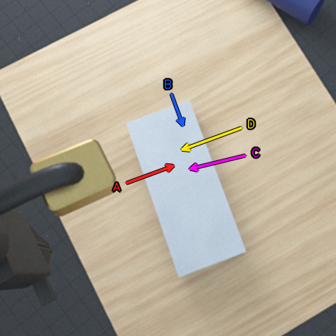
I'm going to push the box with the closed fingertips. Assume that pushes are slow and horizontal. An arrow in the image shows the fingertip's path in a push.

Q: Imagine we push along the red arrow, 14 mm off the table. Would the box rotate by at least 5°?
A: Yes
